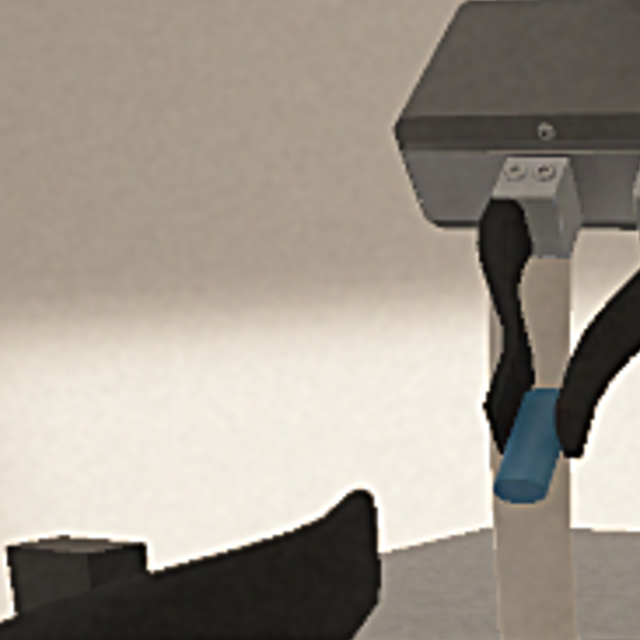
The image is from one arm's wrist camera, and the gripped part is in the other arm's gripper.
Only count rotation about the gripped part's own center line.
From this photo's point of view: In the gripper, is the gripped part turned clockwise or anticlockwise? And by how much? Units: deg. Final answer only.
Anticlockwise, 7.9°
